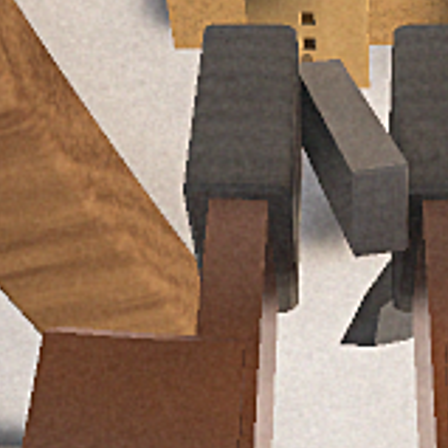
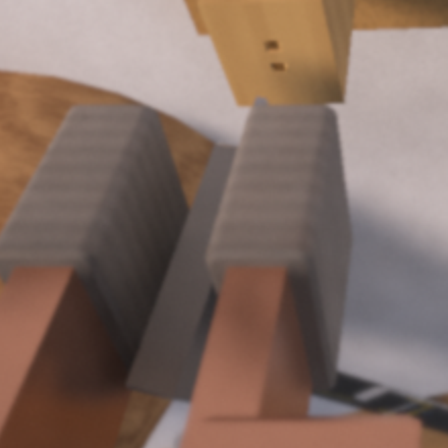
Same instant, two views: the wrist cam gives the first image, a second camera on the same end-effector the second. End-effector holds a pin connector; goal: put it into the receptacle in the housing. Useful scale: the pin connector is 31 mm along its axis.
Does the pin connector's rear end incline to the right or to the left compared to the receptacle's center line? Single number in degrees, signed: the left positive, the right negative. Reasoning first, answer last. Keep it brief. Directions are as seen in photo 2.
Tip at (266, 106)
30 mm back along its center line: (166, 391)
If it were straight, that would be at (215, 379)
The difference has a component of 48.8 px to the left
At about 11.7 px/mm, that's 48.8 / 11.7 = 4.2 mm
Its rear end leans asin(4.2 / 30) = 8° that way, so its tip points to the right
So: 8
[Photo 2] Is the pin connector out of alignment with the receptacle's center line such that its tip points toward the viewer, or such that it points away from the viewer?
toward
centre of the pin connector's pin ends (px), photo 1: (305, 74)
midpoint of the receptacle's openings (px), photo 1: (307, 31)
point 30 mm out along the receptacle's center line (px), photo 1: (297, 230)
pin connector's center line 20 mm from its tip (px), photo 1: (350, 156)
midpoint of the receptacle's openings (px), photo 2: (276, 57)
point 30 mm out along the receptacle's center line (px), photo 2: (231, 299)
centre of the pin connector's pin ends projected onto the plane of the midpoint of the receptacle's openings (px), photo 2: (275, 56)
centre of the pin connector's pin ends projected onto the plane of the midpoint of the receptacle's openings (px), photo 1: (307, 33)
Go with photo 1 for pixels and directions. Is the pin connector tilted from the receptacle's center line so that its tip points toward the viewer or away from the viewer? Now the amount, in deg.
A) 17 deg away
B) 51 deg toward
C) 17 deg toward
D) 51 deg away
A
